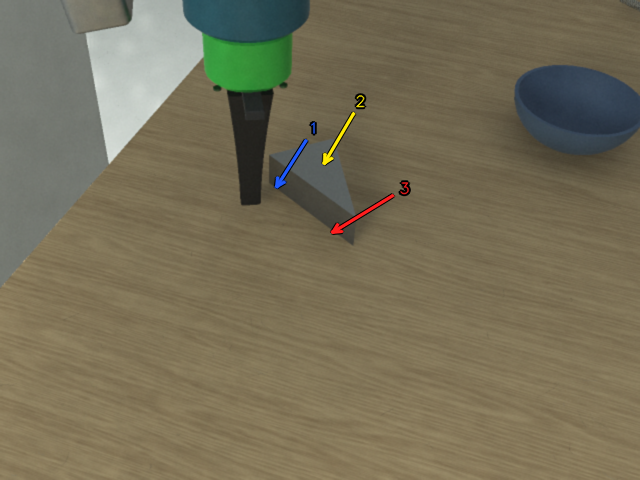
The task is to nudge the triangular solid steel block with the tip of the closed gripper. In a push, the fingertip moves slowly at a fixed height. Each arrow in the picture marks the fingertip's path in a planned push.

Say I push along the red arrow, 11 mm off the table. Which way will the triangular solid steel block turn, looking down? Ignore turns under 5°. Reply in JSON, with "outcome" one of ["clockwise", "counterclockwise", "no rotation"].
{"outcome": "clockwise"}
